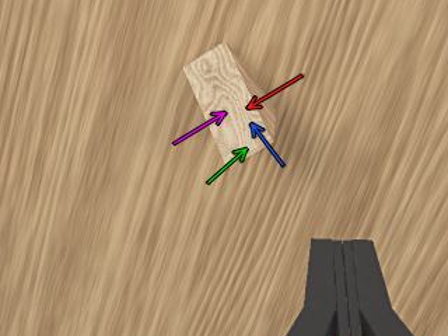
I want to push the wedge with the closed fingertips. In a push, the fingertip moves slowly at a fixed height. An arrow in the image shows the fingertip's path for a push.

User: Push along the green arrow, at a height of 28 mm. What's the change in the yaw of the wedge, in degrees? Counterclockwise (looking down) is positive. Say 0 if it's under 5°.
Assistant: 24
